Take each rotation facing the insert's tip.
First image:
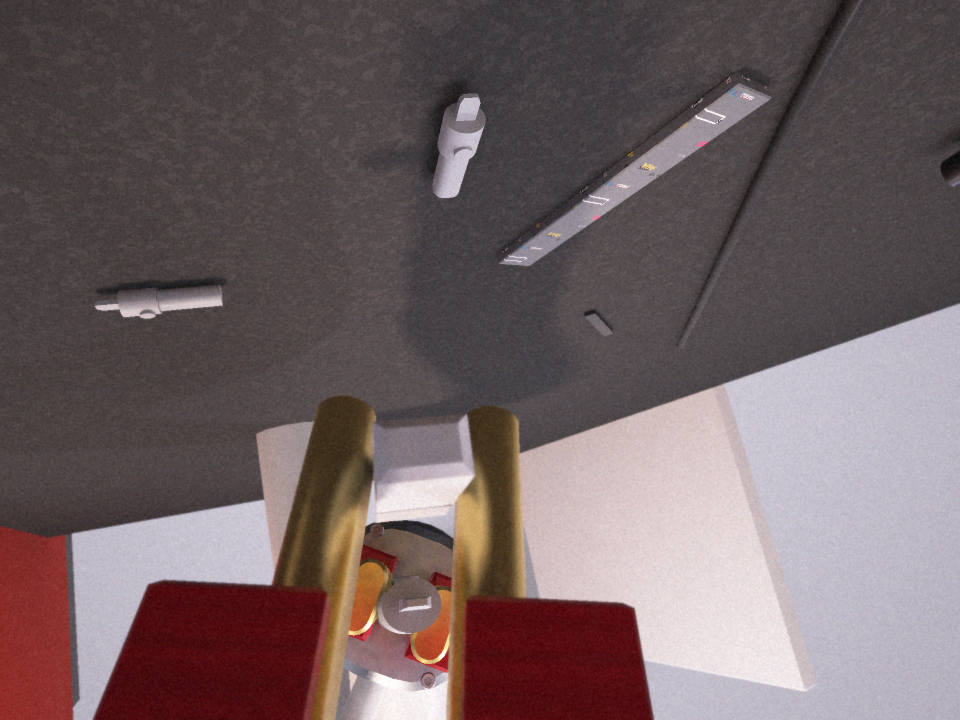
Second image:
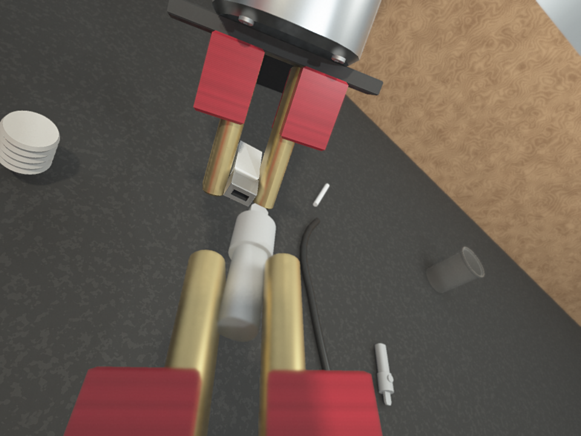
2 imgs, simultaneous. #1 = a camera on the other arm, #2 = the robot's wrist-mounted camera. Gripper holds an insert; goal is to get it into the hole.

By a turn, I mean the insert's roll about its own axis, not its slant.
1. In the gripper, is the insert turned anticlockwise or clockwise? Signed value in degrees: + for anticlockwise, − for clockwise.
25

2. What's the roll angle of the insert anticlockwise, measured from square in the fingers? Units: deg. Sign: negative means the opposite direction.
25

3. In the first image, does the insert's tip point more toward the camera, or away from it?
Toward
